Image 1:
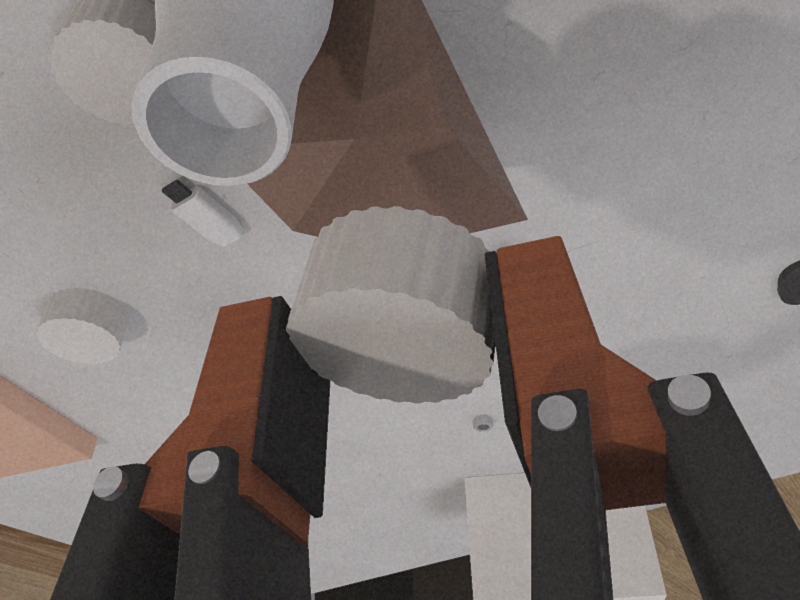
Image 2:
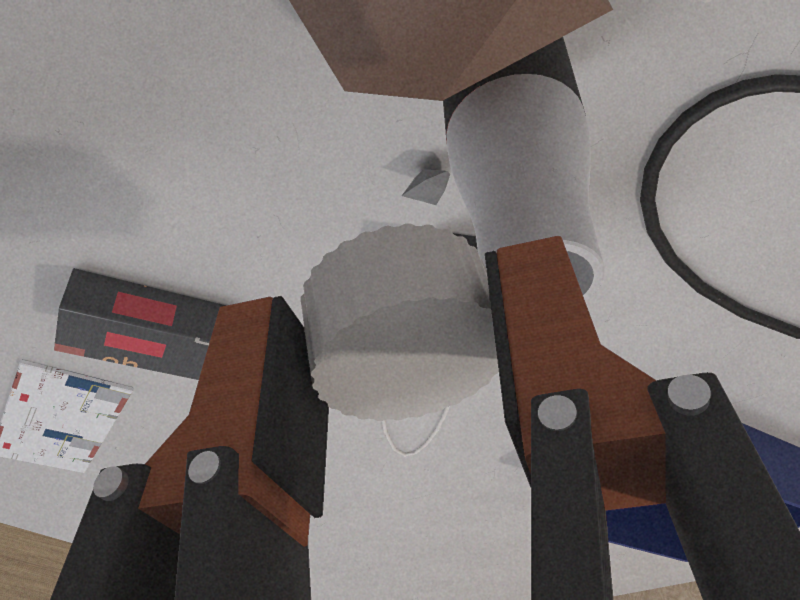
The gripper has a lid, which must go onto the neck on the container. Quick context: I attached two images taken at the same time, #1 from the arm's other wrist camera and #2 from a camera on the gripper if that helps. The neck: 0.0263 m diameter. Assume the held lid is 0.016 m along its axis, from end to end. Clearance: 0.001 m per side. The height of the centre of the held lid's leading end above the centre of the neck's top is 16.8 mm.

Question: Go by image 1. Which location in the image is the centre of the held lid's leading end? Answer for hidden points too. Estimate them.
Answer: (405, 274)
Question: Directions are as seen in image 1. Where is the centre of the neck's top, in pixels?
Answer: (212, 128)
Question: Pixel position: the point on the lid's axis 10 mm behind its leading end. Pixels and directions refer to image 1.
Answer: (395, 321)
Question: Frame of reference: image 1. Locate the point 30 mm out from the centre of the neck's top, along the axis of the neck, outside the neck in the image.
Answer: (178, 262)
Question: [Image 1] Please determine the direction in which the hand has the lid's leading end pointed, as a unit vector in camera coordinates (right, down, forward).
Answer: [0.17, -0.80, 0.58]
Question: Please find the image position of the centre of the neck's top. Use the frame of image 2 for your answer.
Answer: (543, 282)
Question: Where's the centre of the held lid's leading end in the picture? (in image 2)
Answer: (394, 293)
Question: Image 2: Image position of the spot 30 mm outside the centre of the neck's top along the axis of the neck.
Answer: (565, 405)
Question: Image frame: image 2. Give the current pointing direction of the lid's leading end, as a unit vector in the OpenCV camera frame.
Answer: [-0.20, -0.74, 0.64]
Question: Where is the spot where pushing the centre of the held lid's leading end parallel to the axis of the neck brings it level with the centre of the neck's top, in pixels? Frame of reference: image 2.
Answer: (393, 225)
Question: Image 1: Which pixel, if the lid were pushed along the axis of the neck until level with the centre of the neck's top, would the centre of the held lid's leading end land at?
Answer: (403, 206)
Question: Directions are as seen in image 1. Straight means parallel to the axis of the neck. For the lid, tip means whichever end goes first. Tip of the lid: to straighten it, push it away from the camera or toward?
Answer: Away
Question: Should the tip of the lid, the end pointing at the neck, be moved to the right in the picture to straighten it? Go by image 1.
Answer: No
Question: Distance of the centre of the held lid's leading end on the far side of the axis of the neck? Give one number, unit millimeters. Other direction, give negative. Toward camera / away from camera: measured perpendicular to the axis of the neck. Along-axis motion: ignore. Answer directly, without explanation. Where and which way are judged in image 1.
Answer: +12.4
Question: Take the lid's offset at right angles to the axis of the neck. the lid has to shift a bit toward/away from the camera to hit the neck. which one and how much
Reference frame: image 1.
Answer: toward, 12.4 mm
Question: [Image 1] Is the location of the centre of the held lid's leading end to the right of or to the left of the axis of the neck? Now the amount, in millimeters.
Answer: 34.8 mm right
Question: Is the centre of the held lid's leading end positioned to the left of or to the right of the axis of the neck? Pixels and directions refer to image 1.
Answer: Right
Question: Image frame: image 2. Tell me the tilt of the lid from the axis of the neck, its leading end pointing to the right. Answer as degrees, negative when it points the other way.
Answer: -10.8
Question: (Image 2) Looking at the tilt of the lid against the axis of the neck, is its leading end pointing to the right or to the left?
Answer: Left
